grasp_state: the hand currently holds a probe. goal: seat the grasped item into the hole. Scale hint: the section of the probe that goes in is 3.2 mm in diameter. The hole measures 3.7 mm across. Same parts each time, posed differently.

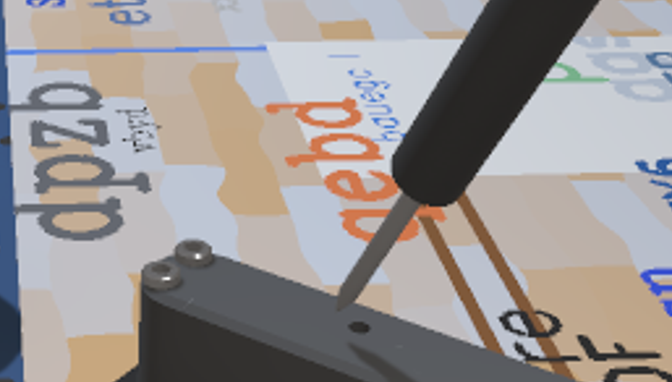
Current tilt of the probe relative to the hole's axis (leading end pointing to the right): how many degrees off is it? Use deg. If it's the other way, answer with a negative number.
-17
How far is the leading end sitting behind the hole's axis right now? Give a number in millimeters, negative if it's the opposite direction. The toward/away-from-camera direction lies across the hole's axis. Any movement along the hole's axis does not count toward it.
-3.1
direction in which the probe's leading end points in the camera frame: [-0.24, 0.42, 0.87]
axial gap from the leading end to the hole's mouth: 4.5 mm

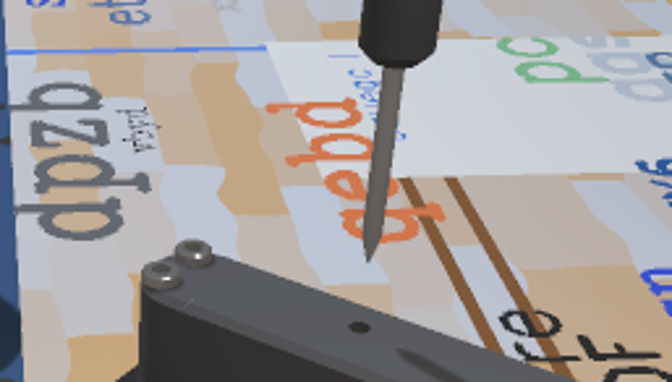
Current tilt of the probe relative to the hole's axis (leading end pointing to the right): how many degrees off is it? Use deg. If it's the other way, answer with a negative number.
0
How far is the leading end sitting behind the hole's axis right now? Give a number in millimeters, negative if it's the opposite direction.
0.0
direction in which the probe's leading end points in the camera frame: [-0.02, 0.78, 0.62]
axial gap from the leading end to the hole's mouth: 12.0 mm

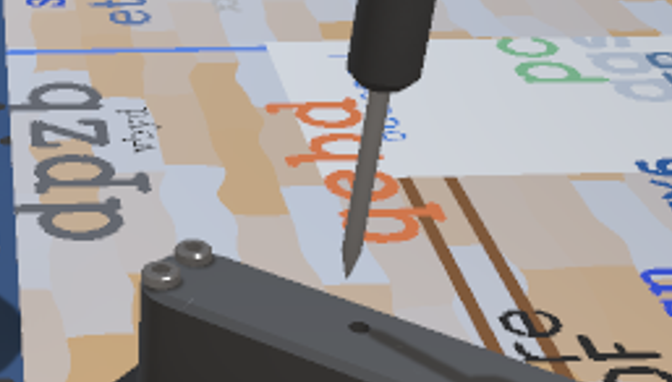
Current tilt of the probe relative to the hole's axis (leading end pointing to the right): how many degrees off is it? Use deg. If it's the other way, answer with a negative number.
-3
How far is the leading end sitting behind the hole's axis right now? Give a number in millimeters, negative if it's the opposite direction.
+3.4
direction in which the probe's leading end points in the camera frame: [-0.06, 0.77, 0.63]
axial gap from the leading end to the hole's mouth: 7.0 mm

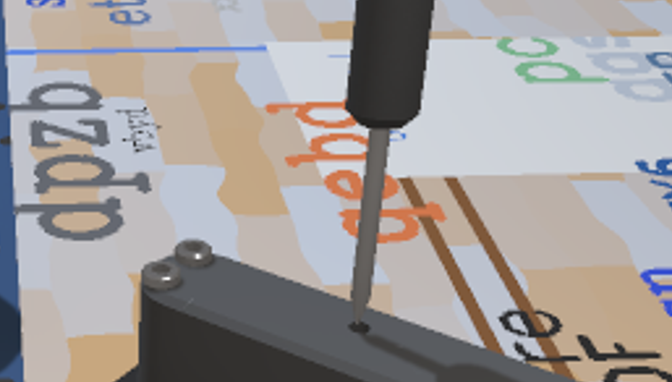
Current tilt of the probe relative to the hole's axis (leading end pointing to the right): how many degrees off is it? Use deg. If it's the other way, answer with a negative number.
+1
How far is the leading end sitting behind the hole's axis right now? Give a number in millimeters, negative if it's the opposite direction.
-1.4
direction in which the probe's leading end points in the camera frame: [-0.03, 0.85, 0.52]
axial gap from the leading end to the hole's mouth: 1.4 mm

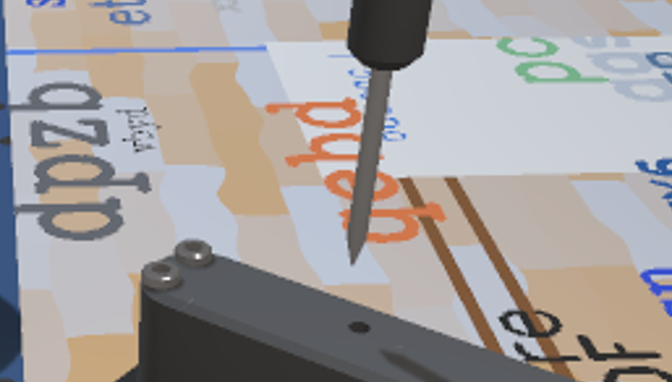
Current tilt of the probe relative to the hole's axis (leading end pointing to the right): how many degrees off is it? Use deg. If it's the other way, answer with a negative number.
-1
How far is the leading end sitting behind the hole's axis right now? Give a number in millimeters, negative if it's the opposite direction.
-1.1
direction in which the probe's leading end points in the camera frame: [-0.04, 0.79, 0.62]
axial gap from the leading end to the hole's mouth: 11.8 mm

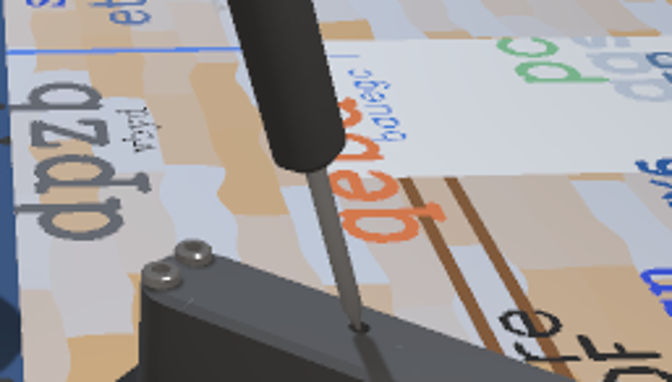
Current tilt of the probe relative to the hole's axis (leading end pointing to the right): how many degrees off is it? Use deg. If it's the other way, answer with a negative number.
+18
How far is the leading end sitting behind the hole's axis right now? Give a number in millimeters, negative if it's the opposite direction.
-1.0
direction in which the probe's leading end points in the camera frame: [0.31, 0.68, 0.66]
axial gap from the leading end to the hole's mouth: 0.2 mm

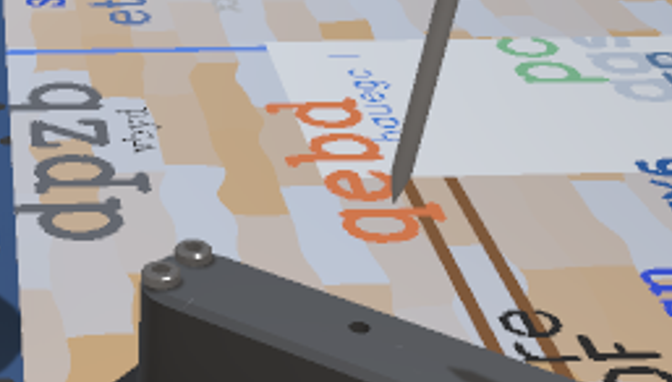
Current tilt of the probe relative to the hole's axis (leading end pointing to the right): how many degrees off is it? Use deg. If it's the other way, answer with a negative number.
-7
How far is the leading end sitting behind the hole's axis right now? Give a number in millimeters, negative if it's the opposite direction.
+0.8
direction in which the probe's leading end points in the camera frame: [-0.14, 0.80, 0.59]
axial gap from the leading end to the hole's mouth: 22.3 mm

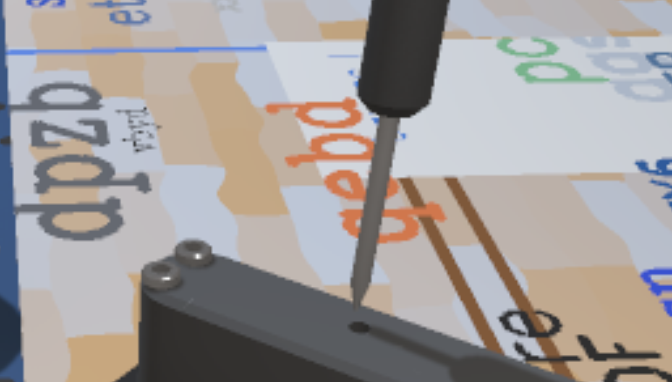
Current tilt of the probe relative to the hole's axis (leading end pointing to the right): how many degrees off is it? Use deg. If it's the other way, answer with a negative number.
-2
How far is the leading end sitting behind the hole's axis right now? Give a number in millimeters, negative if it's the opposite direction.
+1.6
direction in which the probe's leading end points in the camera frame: [-0.08, 0.85, 0.52]
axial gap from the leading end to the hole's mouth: 2.1 mm
